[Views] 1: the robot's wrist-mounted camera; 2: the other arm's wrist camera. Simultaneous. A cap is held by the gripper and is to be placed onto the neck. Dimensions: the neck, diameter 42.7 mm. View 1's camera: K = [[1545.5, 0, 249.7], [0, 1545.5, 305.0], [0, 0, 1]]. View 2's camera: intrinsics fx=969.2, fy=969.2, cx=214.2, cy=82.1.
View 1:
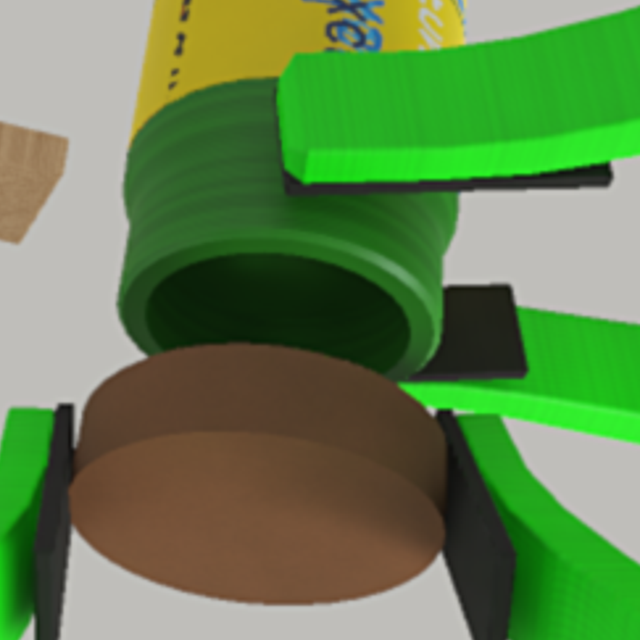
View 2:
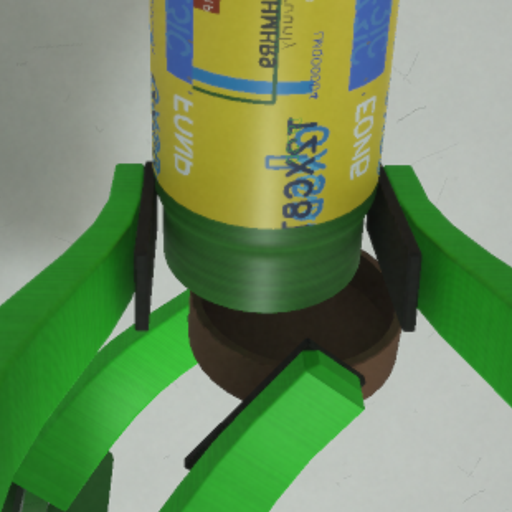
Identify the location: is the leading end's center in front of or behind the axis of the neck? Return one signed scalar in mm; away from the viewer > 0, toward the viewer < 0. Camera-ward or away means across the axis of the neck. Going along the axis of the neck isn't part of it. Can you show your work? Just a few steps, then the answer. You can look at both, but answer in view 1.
View 1: leading end at [262, 443], neck at [277, 328]
View 2: leading end at [296, 292], neck at [261, 248]
Let g be the gap along the axis, d the offset away from view 1's camera, and s the offset to the right in view 1
s ≈ -0.3 mm
In view 1 it looks 15.2 mm out along the axis: 0.85 g + 0.53 d = 15.2
In view 2 it looks 8.4 mm across the axis (right is positive): 1.0 d + 0.06 s = 8.4
Solving: g = 12.6 mm, d = 8.4 mm
=> 8.4

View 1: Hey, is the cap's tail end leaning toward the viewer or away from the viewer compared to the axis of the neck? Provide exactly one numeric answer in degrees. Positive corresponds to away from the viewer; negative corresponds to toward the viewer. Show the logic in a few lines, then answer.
Leading end at [262, 443]
10 mm back along its center line: [255, 511]
If it were straight, that would be at [255, 513]
The difference has a component of 1.1 px toward the viewer
At about 3.33 px/mm, that's 1.1 / 3.33 = 0.3 mm
Its tail end leans asin(0.3 / 10) = 2° that way, so its leading end points away from the viewer
=> -2
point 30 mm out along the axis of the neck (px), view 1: [255, 539]
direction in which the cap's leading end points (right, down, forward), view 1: [0.09, -0.82, 0.57]
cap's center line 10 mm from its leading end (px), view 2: [292, 326]
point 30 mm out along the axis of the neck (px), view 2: [256, 350]
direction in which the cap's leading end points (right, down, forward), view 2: [0.05, -0.88, -0.48]
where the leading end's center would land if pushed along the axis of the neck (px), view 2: [299, 248]
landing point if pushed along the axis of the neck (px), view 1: [271, 361]
